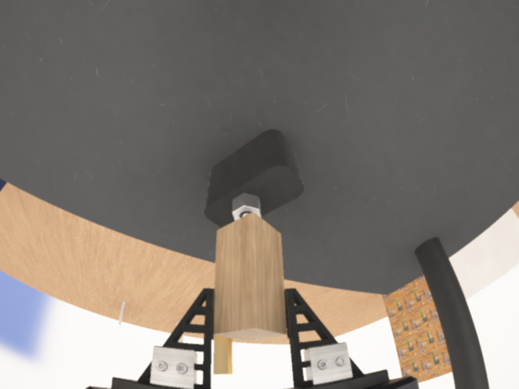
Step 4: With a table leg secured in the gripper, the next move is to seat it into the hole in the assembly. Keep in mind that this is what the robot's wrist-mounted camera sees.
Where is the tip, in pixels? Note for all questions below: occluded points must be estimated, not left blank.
(249, 216)
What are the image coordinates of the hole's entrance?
(246, 216)
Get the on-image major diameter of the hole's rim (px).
15
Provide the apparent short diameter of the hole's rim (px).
10
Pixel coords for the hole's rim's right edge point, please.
(254, 216)
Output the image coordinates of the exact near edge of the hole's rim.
(246, 211)
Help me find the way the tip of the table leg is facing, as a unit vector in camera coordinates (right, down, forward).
[-0.03, -0.72, 0.70]
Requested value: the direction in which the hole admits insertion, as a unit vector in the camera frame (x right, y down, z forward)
[-0.05, -0.71, 0.71]
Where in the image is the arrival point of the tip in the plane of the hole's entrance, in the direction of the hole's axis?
(249, 212)
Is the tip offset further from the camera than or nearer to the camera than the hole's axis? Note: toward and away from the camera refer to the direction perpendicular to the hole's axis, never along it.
nearer
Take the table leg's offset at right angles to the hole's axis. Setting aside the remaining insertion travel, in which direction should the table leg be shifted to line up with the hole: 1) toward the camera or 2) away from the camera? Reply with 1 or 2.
2
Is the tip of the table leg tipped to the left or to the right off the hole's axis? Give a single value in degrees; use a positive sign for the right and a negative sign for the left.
+1
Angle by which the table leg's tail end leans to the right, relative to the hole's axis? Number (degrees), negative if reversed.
-1
